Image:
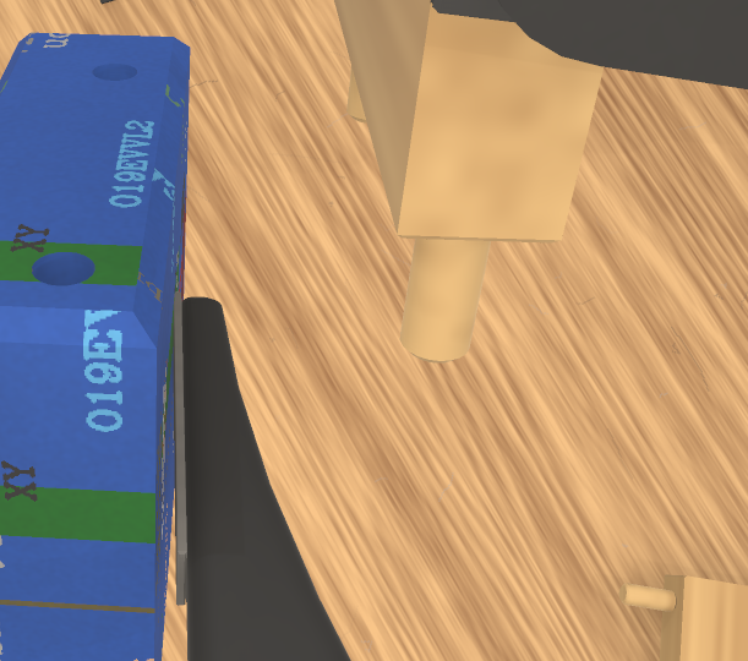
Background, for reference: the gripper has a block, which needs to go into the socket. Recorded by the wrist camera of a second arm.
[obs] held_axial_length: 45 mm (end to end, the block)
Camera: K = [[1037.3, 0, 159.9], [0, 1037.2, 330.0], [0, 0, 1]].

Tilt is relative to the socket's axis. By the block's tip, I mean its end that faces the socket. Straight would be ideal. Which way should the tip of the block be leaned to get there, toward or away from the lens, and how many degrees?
Away from the lens, 2°

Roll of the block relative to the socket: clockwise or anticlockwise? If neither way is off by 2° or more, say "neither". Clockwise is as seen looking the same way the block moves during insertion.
neither

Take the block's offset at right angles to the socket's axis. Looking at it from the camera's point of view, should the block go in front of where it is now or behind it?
behind

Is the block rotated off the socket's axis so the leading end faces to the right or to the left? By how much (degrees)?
0°
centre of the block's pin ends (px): [394, 210]
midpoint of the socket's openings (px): [93, 153]
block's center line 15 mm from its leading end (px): [419, 35]
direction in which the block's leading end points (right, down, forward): [0.00, 0.83, 0.55]
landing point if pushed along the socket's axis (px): [392, 226]
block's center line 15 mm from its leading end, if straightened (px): [421, 38]
